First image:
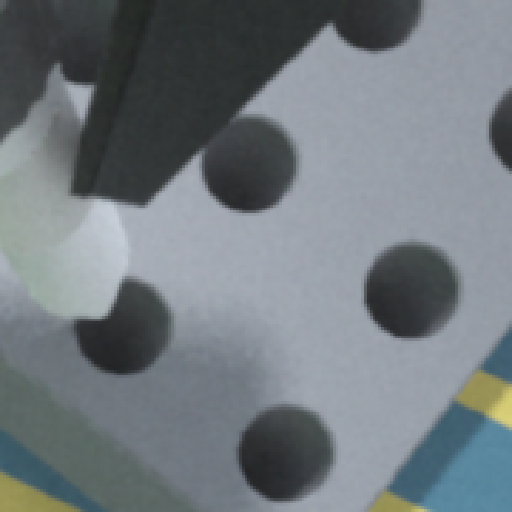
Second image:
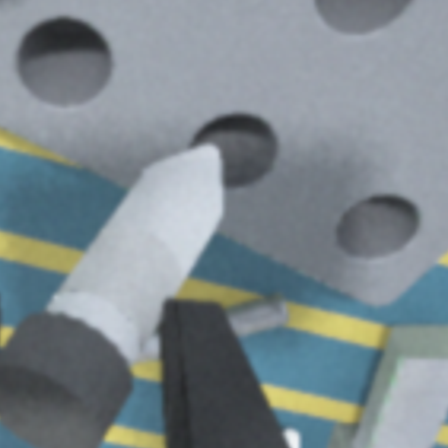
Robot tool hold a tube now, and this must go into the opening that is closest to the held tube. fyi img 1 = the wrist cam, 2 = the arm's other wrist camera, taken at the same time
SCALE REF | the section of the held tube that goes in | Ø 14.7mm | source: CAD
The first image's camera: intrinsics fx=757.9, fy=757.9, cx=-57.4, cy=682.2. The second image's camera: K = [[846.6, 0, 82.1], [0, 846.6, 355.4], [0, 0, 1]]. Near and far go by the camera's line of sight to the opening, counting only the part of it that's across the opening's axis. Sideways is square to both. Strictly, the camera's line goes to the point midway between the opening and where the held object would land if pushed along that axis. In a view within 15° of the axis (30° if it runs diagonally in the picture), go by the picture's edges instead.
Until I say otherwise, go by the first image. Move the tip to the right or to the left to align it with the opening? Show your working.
Tip at (100, 306), opening at (122, 326)
Gap along the axis ≈ 2.1 mm
Pushed straight in, it lands at (97, 313)
Its miss has a component of 28.8 px to the left
Scale that way ≈ 6.15 px/mm
Offset = 28.8 / 6.15 = 4.7 mm
So: right
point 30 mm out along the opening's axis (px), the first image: (182, 209)
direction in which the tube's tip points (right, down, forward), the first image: [0.43, 0.01, 0.90]
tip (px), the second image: (209, 153)
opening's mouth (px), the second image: (233, 154)
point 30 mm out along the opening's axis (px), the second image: (253, 264)
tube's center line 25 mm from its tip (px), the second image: (151, 242)
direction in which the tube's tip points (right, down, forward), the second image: [0.45, -0.69, 0.57]
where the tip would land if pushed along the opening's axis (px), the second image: (208, 147)
